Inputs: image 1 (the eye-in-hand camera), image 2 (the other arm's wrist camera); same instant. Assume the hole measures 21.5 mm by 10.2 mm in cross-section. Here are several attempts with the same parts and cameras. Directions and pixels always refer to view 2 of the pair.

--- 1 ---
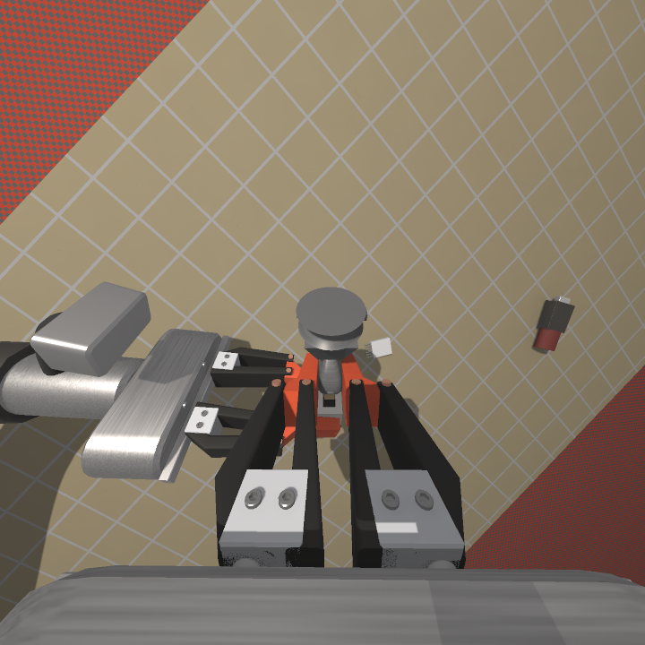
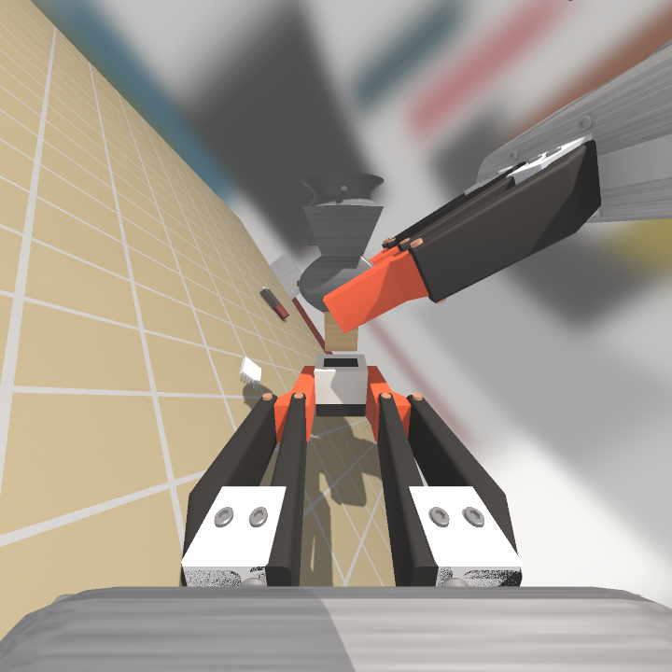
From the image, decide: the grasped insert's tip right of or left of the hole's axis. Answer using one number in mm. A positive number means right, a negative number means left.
0.0

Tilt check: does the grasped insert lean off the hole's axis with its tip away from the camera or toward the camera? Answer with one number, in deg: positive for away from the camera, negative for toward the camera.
0

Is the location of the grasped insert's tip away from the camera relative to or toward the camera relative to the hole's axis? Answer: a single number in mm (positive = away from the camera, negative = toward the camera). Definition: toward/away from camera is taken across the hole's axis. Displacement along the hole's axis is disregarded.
0.0

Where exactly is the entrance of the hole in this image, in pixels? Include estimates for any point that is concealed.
(340, 362)

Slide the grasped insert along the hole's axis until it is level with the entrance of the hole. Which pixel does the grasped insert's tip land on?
(340, 362)

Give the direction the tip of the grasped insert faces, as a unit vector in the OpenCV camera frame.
[0.00, 0.91, 0.41]

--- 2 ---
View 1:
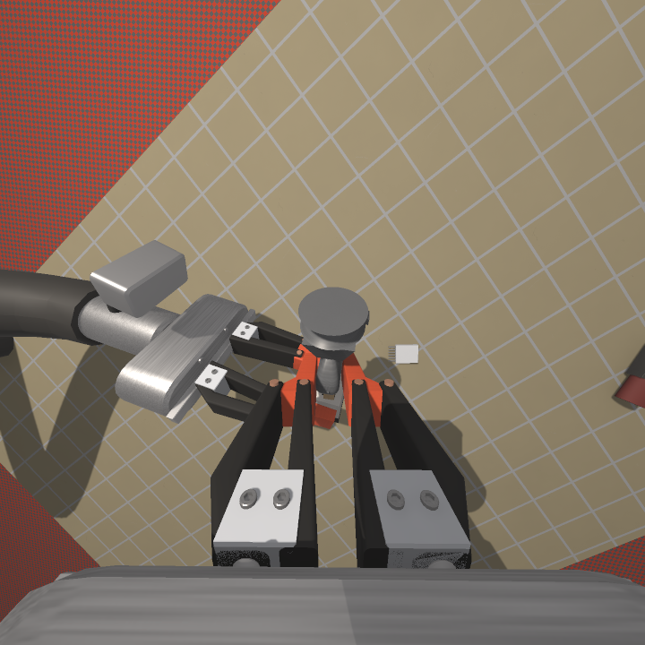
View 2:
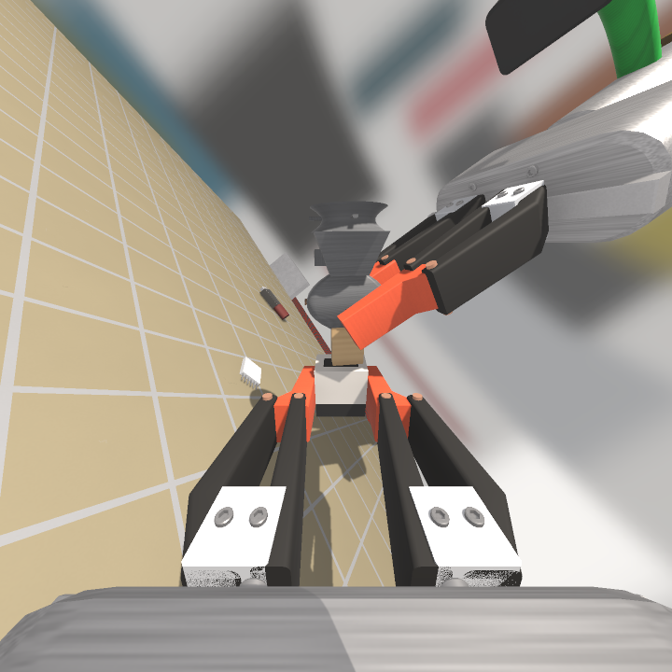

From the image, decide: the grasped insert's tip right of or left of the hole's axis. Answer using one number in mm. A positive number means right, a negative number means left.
3.9

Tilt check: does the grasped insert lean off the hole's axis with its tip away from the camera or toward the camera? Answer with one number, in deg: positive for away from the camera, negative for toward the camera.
-1

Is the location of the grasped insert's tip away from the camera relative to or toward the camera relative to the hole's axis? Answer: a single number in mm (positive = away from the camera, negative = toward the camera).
0.3

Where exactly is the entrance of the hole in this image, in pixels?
(340, 362)

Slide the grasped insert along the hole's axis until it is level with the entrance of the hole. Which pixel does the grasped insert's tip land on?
(347, 362)

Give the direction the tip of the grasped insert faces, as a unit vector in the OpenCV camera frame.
[0.01, 0.92, 0.40]

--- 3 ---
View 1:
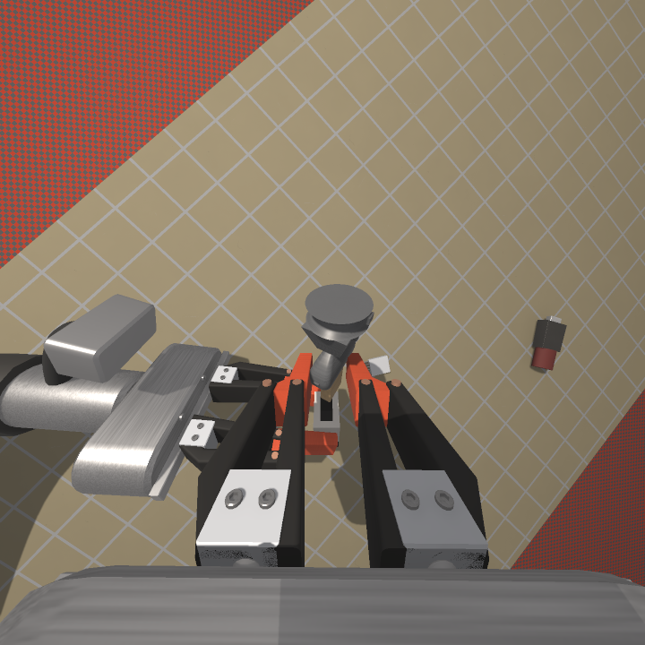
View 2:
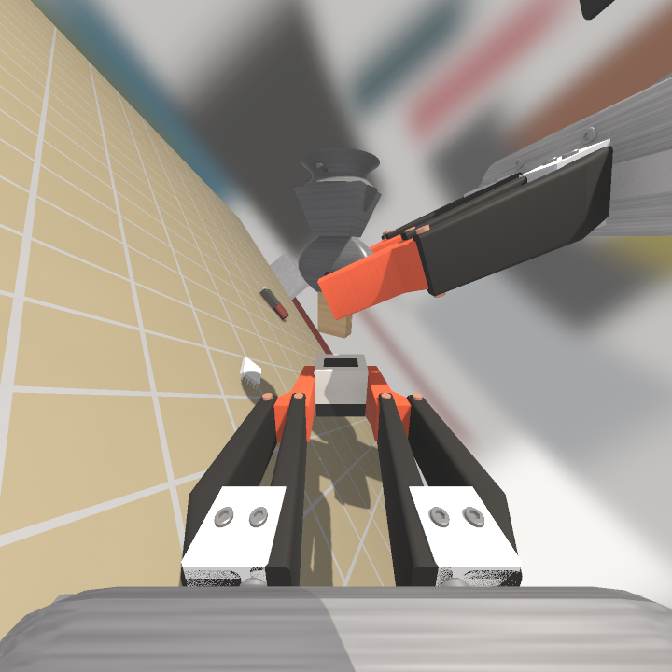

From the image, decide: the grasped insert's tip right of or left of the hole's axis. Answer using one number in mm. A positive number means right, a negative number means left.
-4.1

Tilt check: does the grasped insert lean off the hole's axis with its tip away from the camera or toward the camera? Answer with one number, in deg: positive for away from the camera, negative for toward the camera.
-2

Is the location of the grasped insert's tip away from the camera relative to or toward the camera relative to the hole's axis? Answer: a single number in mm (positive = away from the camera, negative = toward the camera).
3.6

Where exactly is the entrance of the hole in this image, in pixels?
(340, 362)

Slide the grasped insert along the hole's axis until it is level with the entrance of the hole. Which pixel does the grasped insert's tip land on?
(334, 359)

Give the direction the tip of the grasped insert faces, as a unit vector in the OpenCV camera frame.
[-0.03, 0.92, 0.38]

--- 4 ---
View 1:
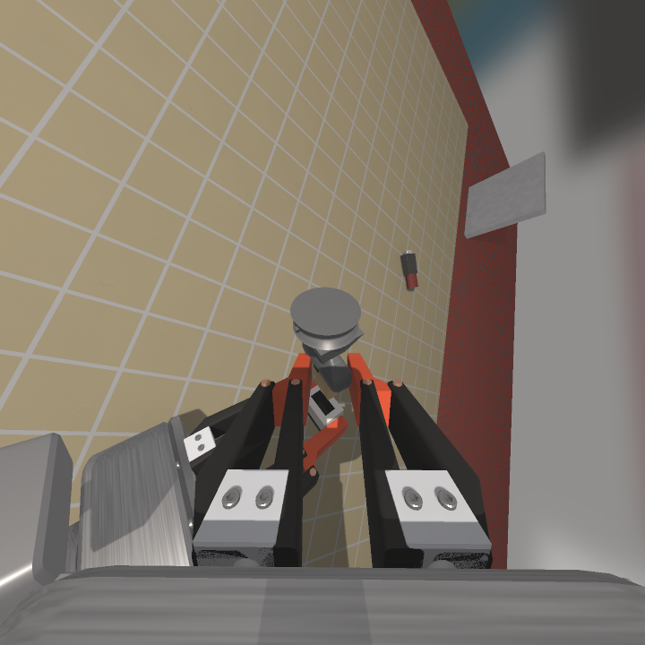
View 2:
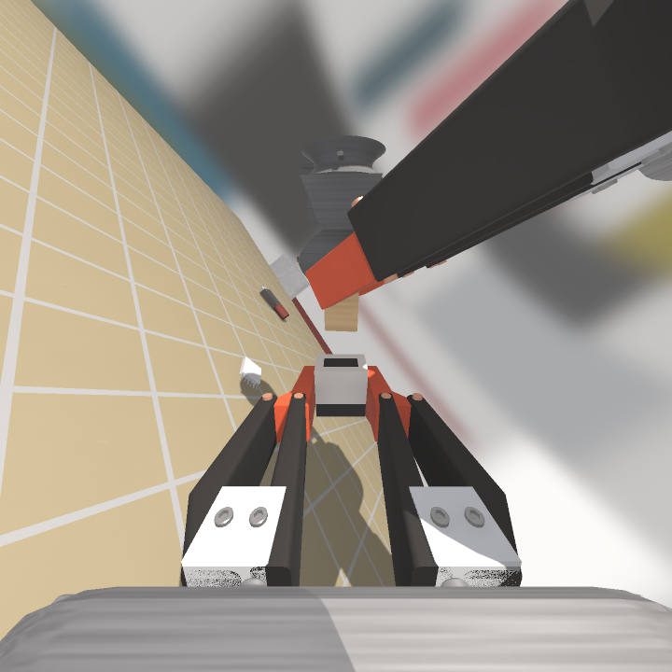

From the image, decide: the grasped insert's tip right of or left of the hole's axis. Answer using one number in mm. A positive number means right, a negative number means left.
0.1

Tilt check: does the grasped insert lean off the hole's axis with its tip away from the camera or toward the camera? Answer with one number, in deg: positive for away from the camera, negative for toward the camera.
0

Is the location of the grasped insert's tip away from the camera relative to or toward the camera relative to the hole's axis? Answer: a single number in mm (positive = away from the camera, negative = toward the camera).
3.0

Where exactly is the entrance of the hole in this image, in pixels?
(340, 362)

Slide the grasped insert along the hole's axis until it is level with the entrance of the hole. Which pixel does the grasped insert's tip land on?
(341, 359)

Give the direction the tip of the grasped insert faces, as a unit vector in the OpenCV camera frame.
[0.00, 0.91, 0.41]

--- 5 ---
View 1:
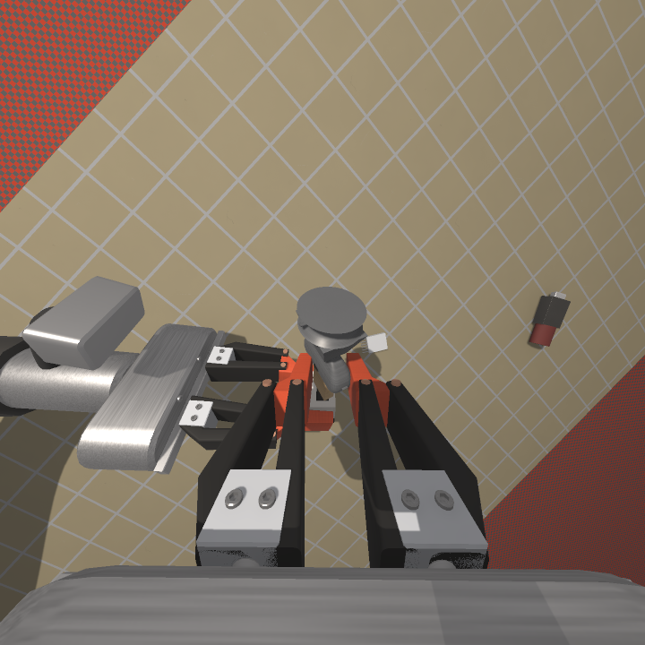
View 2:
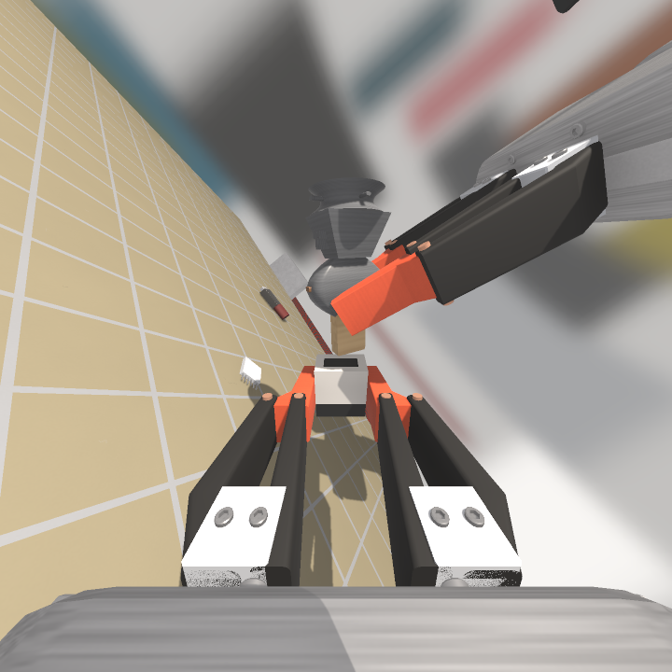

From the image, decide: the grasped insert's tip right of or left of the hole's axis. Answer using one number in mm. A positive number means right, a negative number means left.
4.7

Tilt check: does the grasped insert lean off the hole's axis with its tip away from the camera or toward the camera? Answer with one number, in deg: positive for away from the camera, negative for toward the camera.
-4

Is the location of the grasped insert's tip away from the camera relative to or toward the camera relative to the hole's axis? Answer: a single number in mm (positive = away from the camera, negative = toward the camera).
0.5

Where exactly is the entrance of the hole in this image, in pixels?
(340, 362)

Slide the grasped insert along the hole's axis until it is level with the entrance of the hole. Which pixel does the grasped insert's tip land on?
(348, 362)

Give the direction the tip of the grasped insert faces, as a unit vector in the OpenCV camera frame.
[0.03, 0.93, 0.35]

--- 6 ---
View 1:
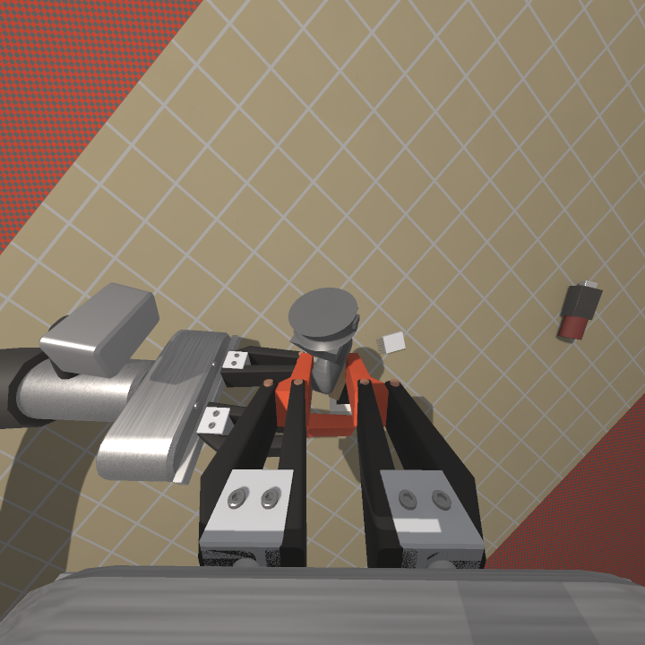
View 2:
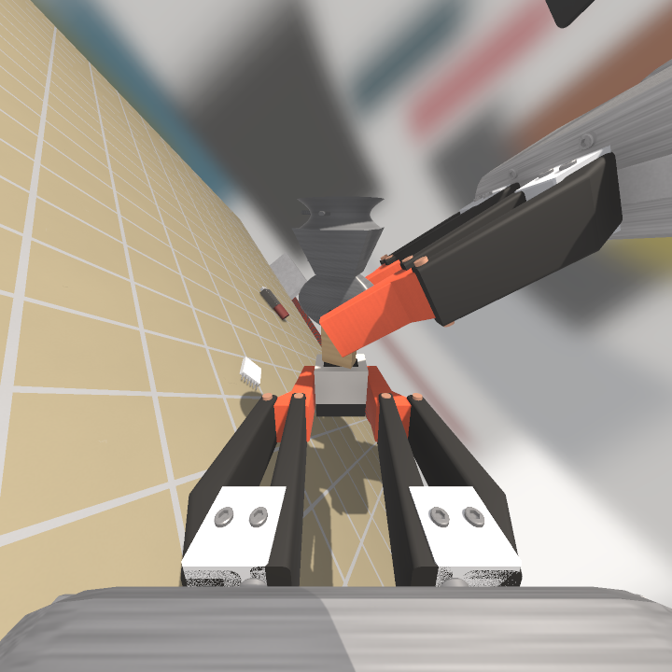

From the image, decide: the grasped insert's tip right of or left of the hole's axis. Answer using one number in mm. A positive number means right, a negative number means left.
-1.2

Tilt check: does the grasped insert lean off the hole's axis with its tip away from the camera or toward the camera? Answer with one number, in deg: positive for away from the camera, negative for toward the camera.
5

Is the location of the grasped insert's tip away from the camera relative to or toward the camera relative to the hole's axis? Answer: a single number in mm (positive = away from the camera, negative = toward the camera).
-3.1

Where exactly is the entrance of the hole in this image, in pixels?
(340, 362)

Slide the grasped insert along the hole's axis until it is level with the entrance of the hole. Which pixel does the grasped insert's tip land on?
(338, 364)

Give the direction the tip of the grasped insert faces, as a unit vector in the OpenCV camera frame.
[0.00, 0.87, 0.49]
